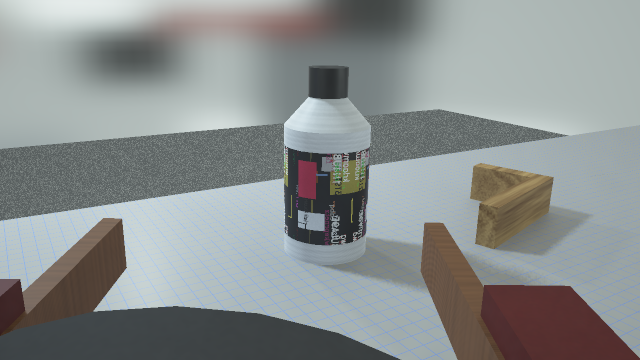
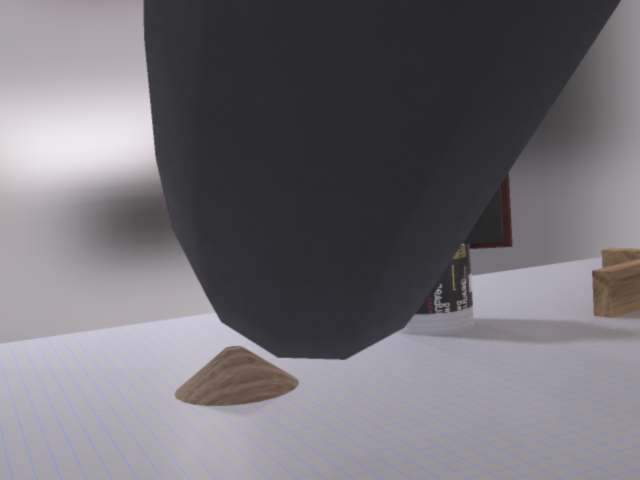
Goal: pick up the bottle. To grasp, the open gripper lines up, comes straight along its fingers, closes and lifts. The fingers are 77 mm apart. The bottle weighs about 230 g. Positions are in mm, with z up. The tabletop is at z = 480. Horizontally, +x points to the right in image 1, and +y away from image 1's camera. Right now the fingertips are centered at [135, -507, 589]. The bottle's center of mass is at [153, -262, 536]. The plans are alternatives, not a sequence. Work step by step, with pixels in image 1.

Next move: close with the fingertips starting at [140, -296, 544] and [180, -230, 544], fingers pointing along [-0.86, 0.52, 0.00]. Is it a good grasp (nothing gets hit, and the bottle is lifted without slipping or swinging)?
Open fingertips: [308, 178] and [360, 155]
Their height above the table: 64 mm
Way in: clear.
The fingers overlap it by 24 mm from their tips.
Width at the pads: 58 mm
Once gripped, the pads press on it about 15° from head-on.
Weight: about 230 g
Center of mass: [326, 177]
The pads can hold that.
Answer: Yes

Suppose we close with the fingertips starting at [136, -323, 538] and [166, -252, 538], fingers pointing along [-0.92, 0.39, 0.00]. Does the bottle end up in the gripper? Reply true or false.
Open fingertips: [300, 200] and [343, 170]
Their height above the table: 58 mm
Way in: a finger hits the bottle at [367, 165].
Answer: false
